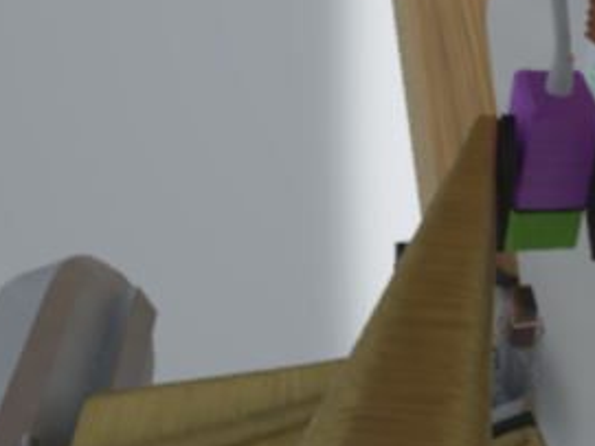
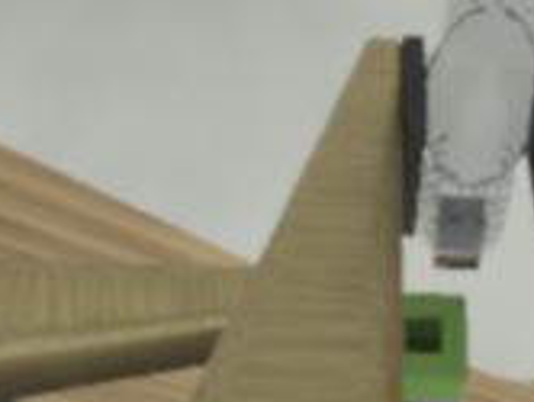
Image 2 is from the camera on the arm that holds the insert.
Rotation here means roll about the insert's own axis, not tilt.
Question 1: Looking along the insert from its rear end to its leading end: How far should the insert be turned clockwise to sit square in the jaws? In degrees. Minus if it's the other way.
-0.1
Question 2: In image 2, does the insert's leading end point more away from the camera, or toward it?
away
